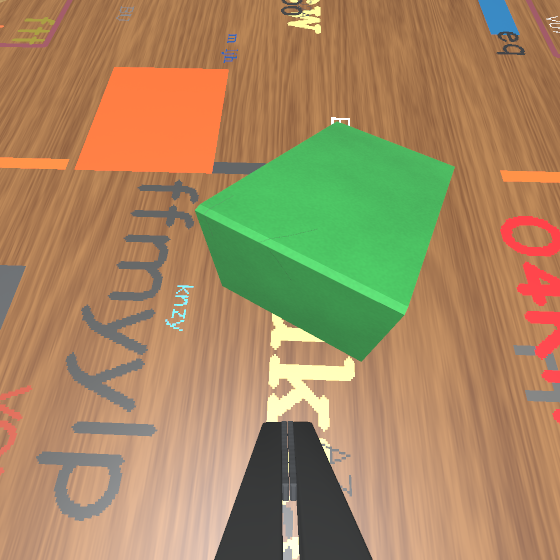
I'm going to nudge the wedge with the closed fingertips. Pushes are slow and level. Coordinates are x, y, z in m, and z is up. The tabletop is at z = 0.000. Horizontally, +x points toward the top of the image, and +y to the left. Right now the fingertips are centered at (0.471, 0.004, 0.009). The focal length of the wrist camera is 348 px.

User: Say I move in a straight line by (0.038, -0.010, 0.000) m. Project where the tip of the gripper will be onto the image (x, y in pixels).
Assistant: (321, 288)

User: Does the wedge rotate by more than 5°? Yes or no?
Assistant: No

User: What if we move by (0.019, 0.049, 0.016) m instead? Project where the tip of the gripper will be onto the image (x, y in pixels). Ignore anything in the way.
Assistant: (76, 335)

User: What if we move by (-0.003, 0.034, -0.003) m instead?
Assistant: (154, 441)

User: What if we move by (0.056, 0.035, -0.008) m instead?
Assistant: (182, 251)
